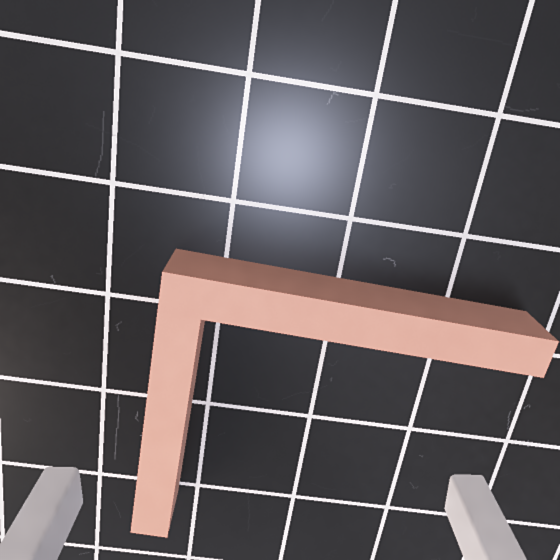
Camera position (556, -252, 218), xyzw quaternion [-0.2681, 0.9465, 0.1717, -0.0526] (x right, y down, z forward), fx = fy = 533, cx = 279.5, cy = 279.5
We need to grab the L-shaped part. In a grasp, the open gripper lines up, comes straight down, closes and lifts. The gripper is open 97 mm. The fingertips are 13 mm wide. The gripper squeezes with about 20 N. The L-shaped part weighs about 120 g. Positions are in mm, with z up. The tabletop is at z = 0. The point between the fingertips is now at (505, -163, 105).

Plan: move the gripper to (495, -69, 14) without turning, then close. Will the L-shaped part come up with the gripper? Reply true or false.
true

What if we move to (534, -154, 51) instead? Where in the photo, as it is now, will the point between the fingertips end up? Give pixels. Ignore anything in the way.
(184, 365)

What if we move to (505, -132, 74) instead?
(219, 485)
